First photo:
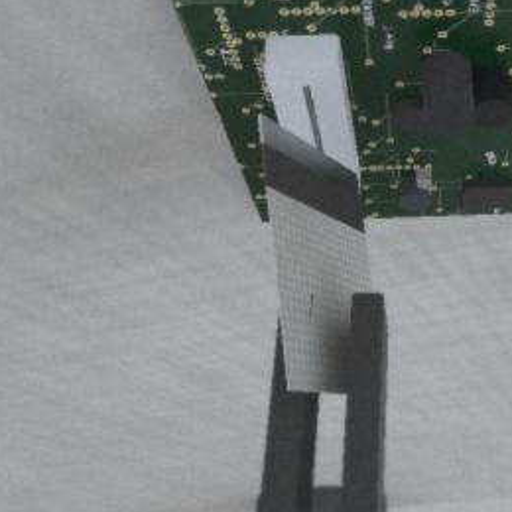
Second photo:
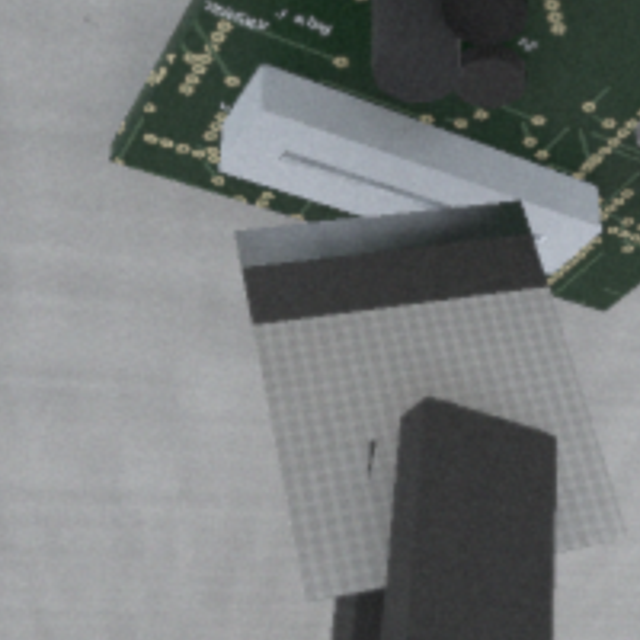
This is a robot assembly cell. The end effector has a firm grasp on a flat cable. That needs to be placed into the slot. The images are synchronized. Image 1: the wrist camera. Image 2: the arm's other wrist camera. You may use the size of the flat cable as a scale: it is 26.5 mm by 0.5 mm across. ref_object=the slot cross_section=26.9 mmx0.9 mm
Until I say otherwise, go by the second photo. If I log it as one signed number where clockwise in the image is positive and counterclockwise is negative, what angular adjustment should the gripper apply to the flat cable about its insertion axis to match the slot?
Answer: 23°
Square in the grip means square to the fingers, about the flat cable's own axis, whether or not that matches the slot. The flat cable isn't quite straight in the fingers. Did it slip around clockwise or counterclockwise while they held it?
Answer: It slipped around counterclockwise, 22 degrees.
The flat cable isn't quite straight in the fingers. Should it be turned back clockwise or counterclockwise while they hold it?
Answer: It should be turned back clockwise, 22 degrees.
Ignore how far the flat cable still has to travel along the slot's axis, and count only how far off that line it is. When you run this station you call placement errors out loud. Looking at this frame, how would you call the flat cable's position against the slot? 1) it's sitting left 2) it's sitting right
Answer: 1
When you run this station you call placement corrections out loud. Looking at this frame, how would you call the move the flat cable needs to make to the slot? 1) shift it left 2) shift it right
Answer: 2
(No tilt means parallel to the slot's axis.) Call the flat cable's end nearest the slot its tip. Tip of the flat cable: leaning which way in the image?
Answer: Left
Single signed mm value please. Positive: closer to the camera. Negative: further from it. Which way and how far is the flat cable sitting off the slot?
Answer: 1
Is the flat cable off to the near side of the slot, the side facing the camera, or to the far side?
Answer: near
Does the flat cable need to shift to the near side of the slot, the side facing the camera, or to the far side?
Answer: far
